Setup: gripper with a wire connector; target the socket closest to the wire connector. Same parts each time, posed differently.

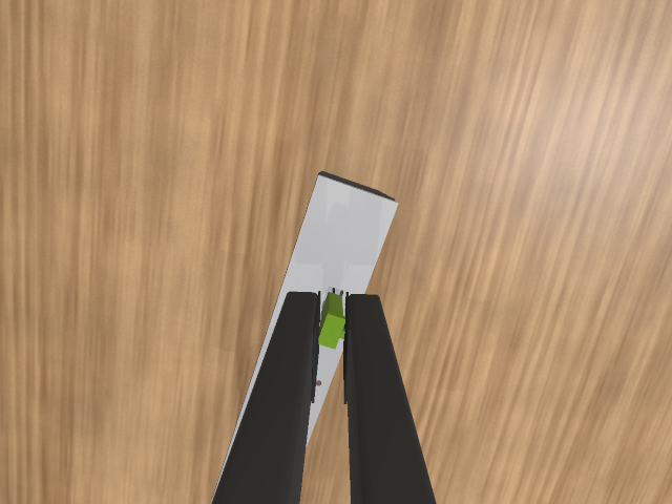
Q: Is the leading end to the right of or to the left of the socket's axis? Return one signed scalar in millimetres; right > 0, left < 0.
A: -0.2
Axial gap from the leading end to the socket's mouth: 4.5 mm

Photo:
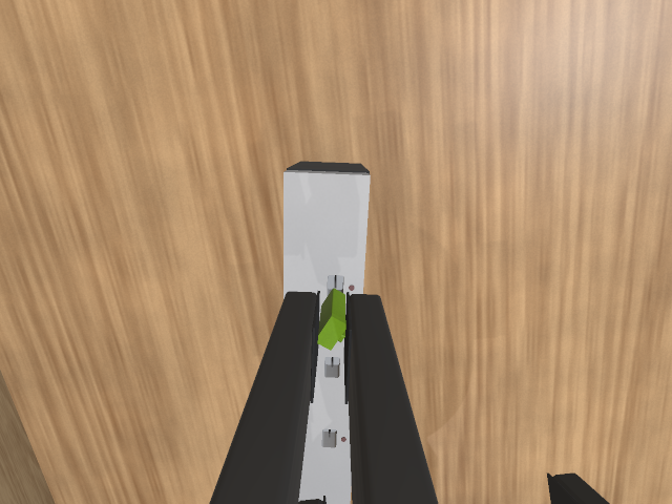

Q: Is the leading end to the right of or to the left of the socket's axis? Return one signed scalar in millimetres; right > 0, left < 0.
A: -0.5
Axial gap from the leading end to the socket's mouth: 6.0 mm

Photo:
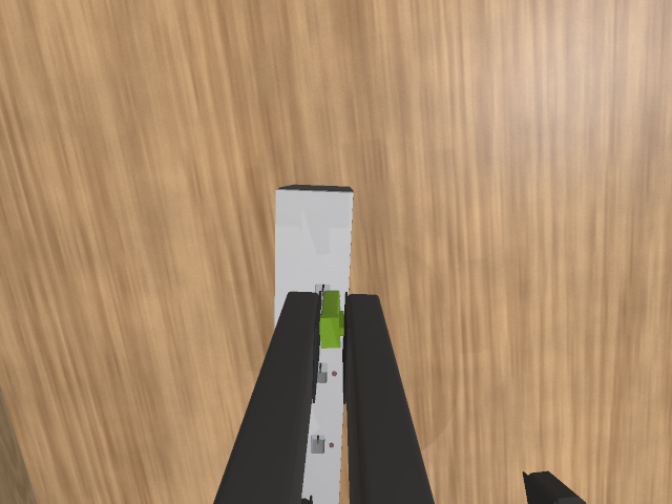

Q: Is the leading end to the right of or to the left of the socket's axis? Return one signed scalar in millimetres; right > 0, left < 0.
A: +3.7
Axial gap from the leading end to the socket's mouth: 15.8 mm

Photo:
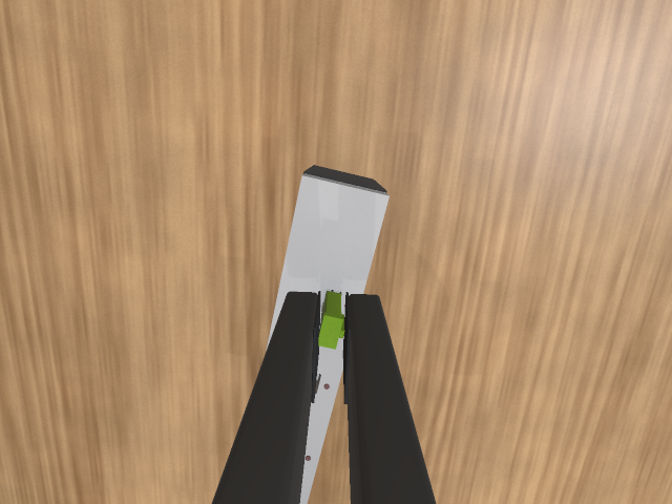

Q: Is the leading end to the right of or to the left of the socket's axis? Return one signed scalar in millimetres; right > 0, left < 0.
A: +0.1
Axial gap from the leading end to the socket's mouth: 0.2 mm

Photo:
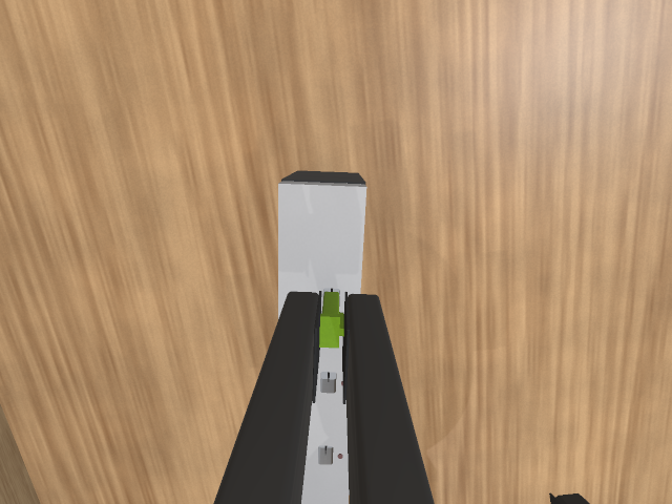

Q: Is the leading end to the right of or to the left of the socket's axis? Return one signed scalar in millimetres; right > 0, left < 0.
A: 0.0
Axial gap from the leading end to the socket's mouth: 1.9 mm

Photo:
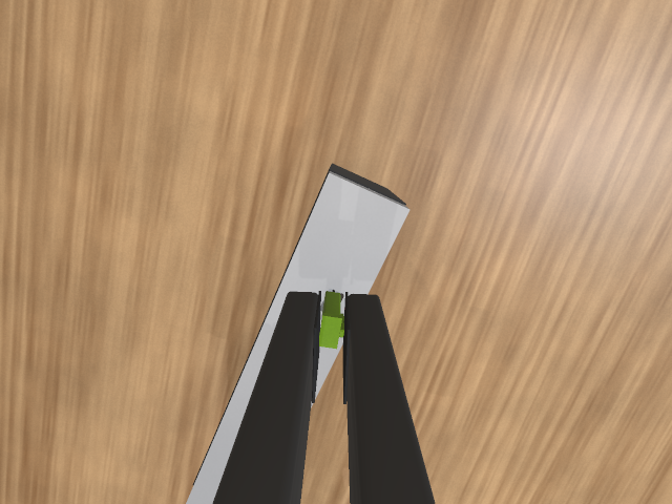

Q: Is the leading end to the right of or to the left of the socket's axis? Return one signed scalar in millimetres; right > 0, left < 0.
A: -0.1
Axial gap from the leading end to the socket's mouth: 0.1 mm

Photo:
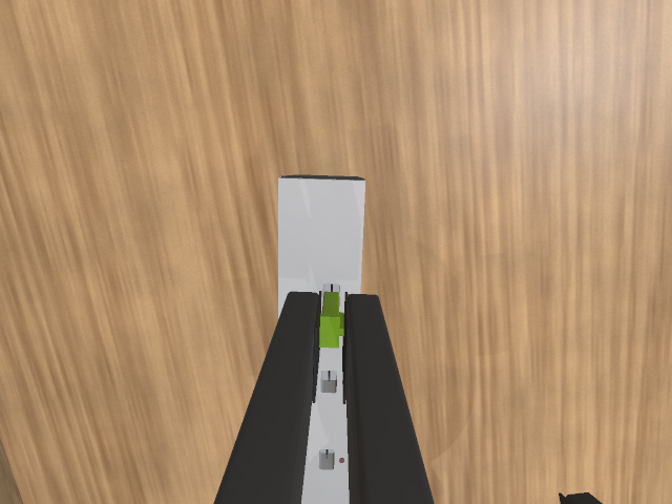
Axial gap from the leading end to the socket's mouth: 1.5 mm

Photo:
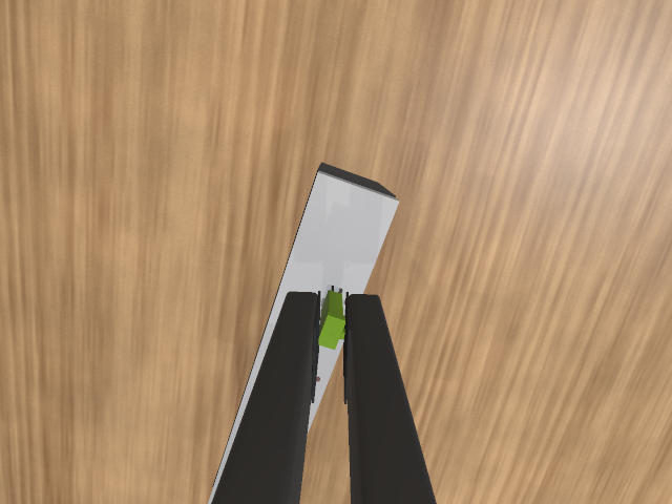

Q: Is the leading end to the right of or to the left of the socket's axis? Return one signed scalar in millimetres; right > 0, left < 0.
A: 0.0
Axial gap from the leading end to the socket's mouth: 3.9 mm
